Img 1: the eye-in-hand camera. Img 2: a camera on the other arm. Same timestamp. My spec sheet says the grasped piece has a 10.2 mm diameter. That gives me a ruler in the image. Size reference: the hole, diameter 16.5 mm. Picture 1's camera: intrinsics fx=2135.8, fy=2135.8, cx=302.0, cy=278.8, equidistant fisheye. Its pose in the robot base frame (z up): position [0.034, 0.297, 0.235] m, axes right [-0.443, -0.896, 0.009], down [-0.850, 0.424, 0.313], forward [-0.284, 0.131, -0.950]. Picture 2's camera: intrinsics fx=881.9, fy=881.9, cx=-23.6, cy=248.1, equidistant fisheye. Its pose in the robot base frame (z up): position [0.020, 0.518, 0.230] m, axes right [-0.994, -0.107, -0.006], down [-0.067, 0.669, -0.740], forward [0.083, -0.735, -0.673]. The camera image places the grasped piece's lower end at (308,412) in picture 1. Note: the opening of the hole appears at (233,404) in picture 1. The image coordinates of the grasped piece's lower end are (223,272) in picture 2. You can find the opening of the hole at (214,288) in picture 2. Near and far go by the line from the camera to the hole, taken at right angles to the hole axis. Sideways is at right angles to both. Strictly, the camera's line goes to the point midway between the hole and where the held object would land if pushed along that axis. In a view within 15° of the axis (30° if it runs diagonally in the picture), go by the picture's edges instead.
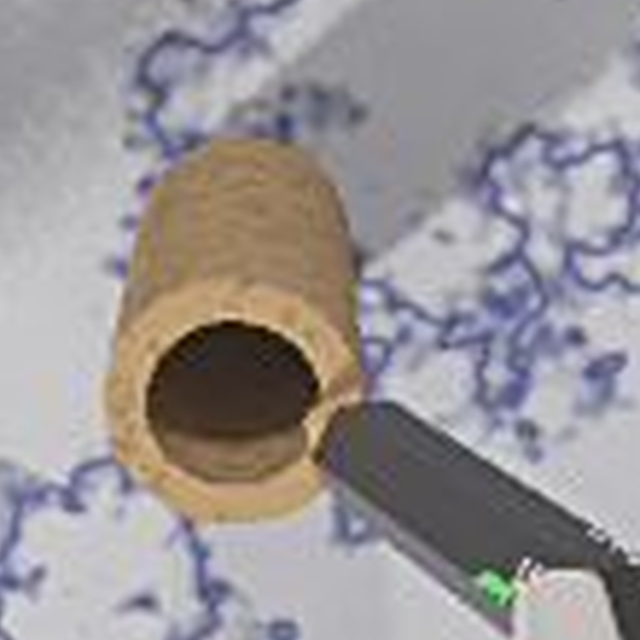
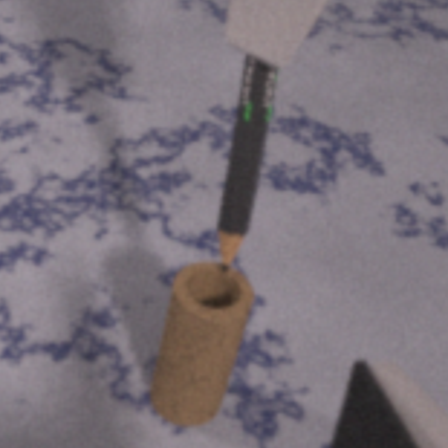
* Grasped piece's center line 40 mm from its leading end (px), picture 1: (494,543)
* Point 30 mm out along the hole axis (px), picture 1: (225,544)
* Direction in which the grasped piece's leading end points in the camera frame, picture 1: [-0.35, -0.19, 0.92]
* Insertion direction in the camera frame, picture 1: [-0.01, -0.31, 0.95]
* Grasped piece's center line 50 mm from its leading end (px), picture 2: (254,109)
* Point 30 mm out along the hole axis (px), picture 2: (232,210)
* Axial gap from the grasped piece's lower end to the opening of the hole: 1.0 mm
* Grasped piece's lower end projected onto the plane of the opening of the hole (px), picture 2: (223,275)
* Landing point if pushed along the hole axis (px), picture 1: (308,408)
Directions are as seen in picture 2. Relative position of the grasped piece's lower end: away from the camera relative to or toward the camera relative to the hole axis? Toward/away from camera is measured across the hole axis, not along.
Away
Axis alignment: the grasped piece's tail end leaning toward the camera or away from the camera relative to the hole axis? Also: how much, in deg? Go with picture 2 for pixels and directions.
Away, 20.6°
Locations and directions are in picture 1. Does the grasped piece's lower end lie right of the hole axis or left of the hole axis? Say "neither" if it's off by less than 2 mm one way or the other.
Right
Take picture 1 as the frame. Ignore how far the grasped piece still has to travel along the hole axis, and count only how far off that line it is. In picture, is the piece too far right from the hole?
Yes
